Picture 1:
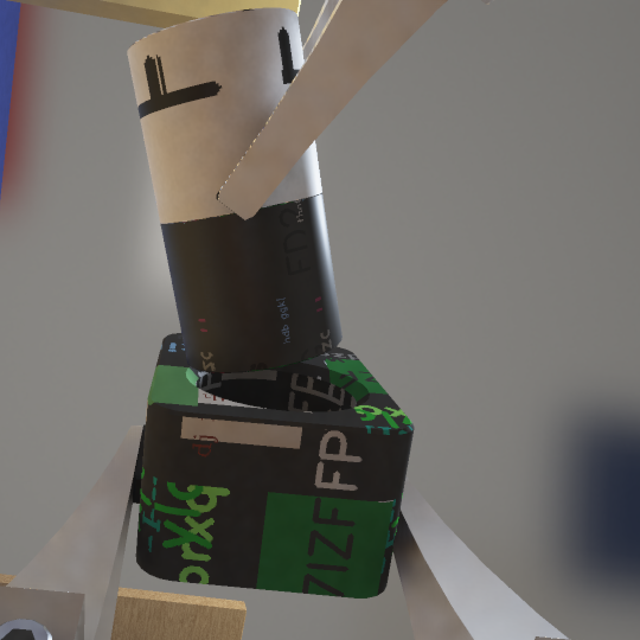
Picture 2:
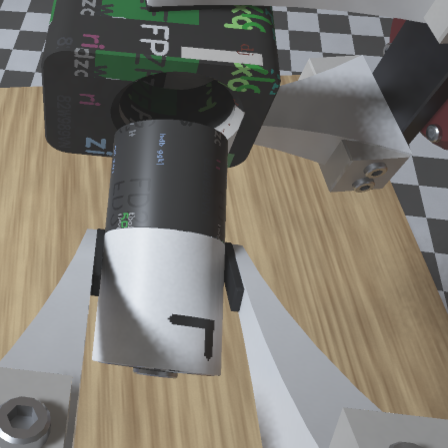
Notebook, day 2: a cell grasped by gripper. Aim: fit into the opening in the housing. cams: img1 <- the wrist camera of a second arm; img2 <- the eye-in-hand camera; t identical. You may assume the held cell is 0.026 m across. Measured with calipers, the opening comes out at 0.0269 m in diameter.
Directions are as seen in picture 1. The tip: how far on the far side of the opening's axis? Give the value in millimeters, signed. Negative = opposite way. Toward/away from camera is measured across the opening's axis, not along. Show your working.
Picture 1: tip at x=263, y=349, opening at x=276, y=381
Picture 2: tip at x=170, y=139, opening at x=175, y=115
Let g be the gap along the axis, d the offset away from picture 1's camera, and s the offset to the right in picture 1
s ≈ -2.7 mm
In picture 1 it looks 4.9 mm out along the axis: 0.96 g + 0.27 d = 4.9
In picture 2 it looks -1.1 mm across the axis (right is positive): -0.97 d + 0.26 s = -1.1
Solving: g = 5.0 mm, d = 0.4 mm
Answer: 0.4

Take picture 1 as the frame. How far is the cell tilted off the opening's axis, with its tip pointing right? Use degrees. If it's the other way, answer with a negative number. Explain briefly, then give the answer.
Tip at x=263, y=349
50 mm back along its center line: x=210, y=33
If it were straight, that would be at x=300, y=27
The difference has a component of 88.1 px left
At about 6.65 px/mm, that's 88.1 / 6.65 = 13.2 mm
Its tail end leans asin(13.2 / 50) = 15° that way, so its tip points right
Answer: 15

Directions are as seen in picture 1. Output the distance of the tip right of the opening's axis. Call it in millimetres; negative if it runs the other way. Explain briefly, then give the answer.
Tip at x=263, y=349, opening at x=276, y=381
Gap along the axis ≈ 5.0 mm
Pushed straight in, it lands at x=260, y=378
Its miss has a component of 16.1 px left
Scale that way ≈ 5.98 px/mm
Offset = 16.1 / 5.98 = 2.7 mm
Answer: -2.7

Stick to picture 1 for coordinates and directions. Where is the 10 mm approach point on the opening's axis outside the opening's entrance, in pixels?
x=283, y=323

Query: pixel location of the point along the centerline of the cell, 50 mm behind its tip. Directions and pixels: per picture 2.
x=155, y=368

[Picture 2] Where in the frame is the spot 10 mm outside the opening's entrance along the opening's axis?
x=175, y=151

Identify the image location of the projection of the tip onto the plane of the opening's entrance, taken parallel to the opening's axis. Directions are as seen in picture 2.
x=170, y=122

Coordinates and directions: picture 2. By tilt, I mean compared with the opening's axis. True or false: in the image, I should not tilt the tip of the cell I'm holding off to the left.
False

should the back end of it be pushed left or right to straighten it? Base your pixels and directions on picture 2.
right

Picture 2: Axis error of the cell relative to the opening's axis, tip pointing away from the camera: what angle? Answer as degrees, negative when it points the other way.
-15

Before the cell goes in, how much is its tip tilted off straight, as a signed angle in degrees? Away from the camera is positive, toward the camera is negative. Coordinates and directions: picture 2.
-15°
